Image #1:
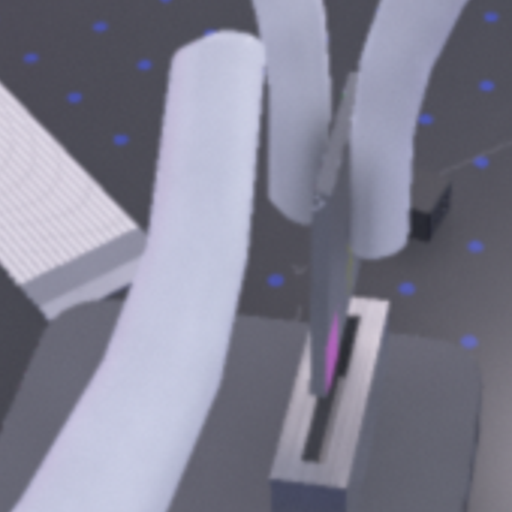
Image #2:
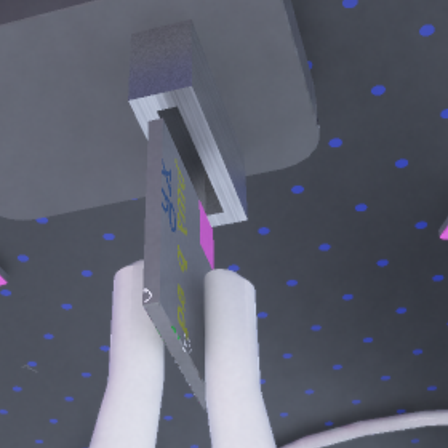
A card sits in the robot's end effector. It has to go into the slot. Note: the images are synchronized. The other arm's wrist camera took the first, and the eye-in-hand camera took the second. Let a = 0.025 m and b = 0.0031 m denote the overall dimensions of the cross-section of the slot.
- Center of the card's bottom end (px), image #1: (335, 330)
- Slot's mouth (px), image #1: (332, 385)
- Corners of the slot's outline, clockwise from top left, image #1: (338, 312), (361, 315), (325, 464), (300, 461)
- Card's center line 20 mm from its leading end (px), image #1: (338, 208)
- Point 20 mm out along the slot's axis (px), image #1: (330, 274)
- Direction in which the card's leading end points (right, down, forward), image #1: [-0.06, 0.81, 0.58]
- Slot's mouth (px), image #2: (192, 164)
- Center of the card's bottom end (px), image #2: (182, 178)
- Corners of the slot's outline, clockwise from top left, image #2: (156, 111), (177, 106), (224, 212), (205, 215)
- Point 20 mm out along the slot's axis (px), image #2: (193, 272)
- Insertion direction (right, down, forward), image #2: [0.00, -0.83, 0.56]
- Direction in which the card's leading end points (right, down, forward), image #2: [0.00, -0.78, 0.62]
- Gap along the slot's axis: 6 mm
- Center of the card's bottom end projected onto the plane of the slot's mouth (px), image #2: (182, 147)
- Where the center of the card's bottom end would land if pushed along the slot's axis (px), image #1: (335, 361)

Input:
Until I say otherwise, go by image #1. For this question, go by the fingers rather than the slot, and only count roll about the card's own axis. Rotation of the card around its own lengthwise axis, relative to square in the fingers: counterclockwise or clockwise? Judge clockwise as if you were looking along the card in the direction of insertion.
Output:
Counterclockwise

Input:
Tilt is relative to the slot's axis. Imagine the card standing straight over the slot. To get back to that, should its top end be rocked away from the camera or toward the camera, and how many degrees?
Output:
Toward the camera, 3.7 degrees.

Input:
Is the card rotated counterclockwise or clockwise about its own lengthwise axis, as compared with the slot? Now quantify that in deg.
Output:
0.5 deg counterclockwise

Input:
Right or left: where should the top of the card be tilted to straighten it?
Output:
left

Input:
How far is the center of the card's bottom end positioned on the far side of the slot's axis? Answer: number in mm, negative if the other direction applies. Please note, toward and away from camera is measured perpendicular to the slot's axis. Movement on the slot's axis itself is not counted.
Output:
+4

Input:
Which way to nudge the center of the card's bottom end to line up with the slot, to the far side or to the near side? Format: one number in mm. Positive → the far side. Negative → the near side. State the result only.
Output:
-4

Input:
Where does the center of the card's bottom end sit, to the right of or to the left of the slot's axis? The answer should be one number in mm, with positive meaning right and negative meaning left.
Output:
+1

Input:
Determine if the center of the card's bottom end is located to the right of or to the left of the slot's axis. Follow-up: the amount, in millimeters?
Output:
1 mm right

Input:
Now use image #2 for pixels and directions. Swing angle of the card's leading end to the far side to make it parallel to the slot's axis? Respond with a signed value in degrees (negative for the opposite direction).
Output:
-4.2

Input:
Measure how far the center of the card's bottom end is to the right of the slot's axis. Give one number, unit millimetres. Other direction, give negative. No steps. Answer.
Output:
-1

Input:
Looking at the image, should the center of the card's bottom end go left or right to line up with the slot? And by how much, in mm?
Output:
1 mm right
